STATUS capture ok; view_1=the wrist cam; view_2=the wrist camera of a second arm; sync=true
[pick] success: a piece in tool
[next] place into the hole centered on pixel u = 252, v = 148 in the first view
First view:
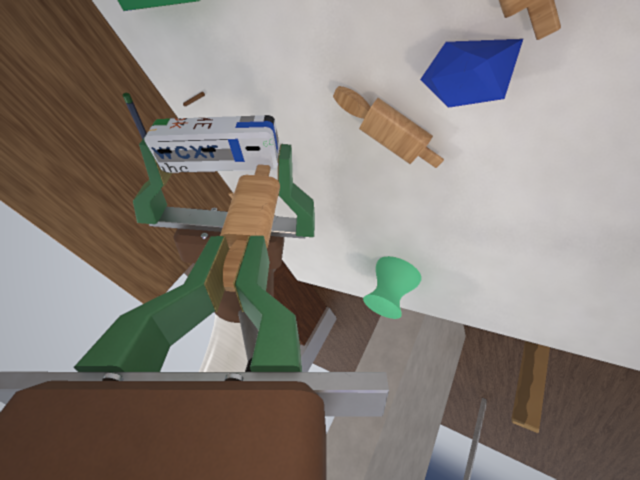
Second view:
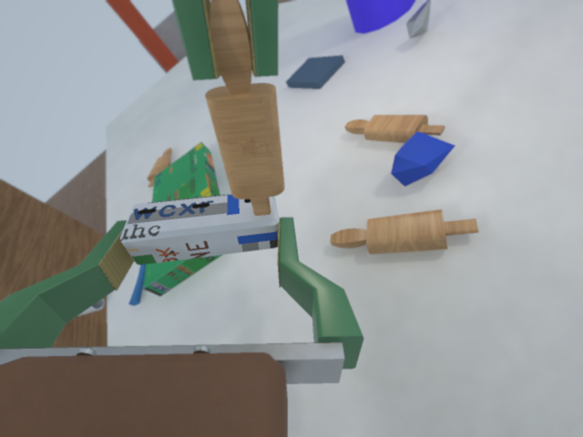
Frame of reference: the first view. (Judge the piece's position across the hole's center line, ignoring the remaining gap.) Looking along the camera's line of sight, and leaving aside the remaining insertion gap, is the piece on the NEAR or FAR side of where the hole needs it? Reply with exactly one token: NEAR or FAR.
FAR
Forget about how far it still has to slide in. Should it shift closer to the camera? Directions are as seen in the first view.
Yes
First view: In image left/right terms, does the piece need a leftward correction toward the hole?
Yes
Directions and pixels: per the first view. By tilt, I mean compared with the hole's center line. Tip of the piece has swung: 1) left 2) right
2
